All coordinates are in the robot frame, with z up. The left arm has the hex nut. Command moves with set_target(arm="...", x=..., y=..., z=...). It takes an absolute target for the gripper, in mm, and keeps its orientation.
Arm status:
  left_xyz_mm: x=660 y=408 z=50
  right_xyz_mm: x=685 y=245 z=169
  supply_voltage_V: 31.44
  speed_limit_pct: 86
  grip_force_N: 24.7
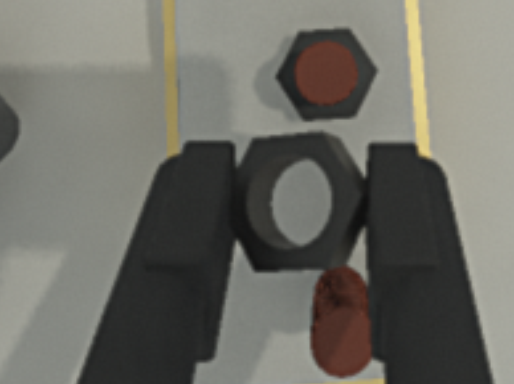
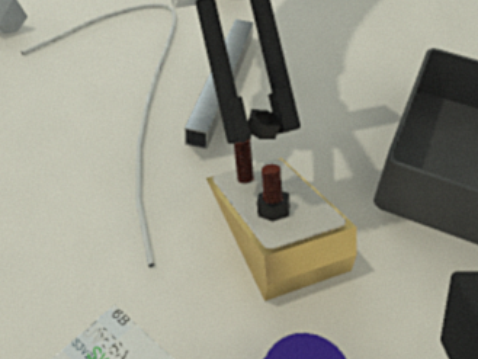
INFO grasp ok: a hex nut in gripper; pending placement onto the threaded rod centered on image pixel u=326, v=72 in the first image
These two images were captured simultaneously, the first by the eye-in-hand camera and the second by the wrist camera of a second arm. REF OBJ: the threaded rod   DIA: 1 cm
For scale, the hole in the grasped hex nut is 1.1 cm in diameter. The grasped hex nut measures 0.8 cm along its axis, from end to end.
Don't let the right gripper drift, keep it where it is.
set_target(arm="right", x=685, y=245, z=169)
